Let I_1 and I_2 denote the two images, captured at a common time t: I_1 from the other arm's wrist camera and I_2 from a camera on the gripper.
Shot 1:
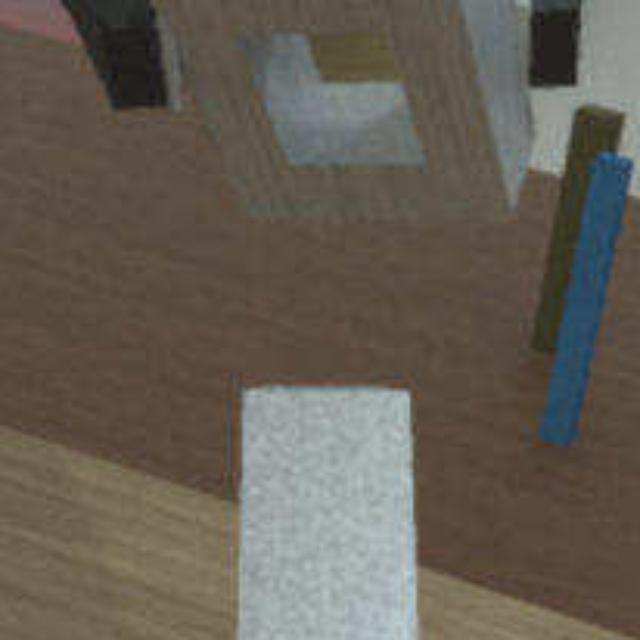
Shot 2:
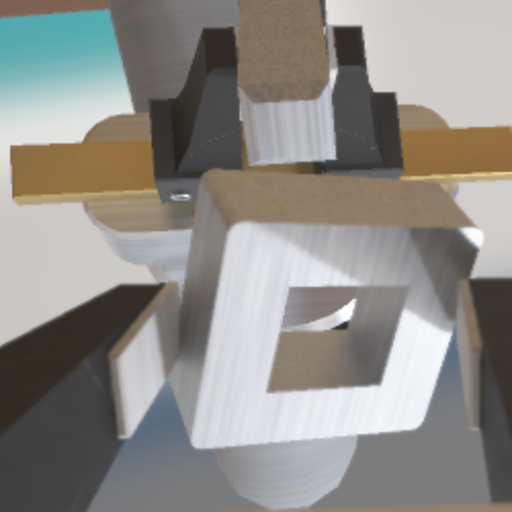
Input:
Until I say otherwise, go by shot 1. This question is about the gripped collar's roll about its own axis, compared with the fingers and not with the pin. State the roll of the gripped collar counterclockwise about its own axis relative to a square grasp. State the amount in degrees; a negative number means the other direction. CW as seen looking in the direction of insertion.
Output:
-17
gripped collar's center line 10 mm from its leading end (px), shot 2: [334, 333]
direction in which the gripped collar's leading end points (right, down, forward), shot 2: [-0.43, -0.56, 0.71]
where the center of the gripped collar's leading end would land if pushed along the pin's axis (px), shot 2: [295, 143]
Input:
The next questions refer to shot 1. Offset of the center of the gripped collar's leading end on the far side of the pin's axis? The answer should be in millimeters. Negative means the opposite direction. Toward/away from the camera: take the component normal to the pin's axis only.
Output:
-2.1
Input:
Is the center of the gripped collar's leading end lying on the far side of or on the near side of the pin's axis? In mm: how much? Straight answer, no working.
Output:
2.1 mm to the near side
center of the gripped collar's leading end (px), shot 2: [305, 282]
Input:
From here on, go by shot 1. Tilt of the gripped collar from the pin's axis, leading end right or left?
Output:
left
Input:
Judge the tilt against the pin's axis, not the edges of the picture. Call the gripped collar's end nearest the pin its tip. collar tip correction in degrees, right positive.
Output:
16
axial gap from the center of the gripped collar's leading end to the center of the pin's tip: 32.8 mm
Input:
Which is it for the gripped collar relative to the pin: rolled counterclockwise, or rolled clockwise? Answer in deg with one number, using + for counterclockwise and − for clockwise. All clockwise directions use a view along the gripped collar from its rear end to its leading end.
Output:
-17
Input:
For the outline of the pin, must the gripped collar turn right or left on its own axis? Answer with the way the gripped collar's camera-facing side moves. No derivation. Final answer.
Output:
right
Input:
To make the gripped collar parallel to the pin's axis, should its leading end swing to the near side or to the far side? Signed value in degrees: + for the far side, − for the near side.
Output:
1
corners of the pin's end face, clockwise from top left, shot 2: [253, 103], [318, 99], [322, 155], [260, 159]
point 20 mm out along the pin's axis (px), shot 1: [327, 230]
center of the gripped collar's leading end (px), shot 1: [334, 101]
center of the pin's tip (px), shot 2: [289, 130]
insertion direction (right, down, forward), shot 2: [-0.16, -0.62, 0.77]
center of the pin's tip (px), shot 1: [328, 420]
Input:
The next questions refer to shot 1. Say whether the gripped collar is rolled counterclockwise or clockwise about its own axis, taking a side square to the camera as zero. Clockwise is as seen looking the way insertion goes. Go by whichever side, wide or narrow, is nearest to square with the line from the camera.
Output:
clockwise
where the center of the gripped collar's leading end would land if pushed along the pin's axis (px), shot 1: [337, 404]
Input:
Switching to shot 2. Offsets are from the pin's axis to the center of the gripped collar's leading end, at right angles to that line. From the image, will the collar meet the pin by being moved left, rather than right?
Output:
Yes
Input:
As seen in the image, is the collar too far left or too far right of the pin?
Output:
Too far right
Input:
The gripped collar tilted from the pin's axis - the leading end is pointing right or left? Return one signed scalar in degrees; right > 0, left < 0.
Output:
-16
